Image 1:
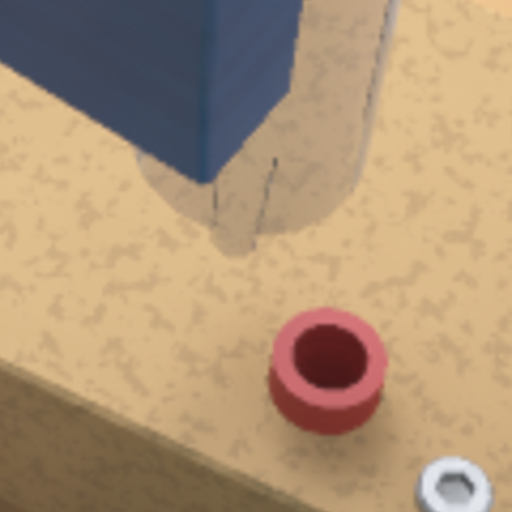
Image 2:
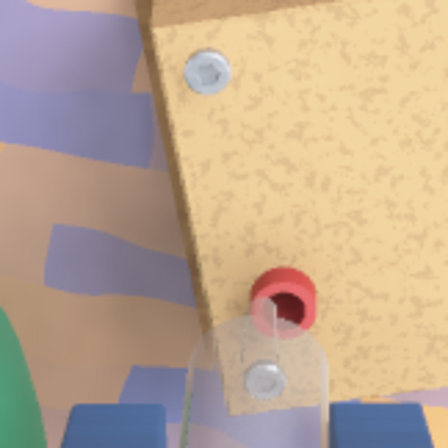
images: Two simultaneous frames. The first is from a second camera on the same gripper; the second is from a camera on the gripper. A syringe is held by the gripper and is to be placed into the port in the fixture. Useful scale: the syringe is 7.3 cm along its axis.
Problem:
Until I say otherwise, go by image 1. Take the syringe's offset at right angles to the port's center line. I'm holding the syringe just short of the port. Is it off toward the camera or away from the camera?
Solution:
It's off away from the camera.

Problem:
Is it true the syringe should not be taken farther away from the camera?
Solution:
Yes

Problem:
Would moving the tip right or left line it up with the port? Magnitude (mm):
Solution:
right, 7.6 mm

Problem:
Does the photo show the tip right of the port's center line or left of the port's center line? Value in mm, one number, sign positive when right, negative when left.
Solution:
-7.6

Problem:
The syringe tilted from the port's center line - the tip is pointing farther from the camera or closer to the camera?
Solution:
farther

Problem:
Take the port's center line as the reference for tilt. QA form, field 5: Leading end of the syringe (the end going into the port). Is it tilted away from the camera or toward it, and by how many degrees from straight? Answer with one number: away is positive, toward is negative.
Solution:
2.9°
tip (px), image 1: [234, 238]
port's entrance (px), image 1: [330, 357]
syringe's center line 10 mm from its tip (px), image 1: [246, 158]
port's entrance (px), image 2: [284, 311]
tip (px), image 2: [262, 308]
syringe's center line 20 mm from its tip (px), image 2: [256, 413]
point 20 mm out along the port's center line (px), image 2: [287, 404]
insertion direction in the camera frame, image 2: [-0.04, -0.53, 0.85]
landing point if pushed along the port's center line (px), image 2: [261, 258]
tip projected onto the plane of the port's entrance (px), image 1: [222, 329]

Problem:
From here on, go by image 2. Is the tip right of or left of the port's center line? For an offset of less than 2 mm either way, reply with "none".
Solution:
left
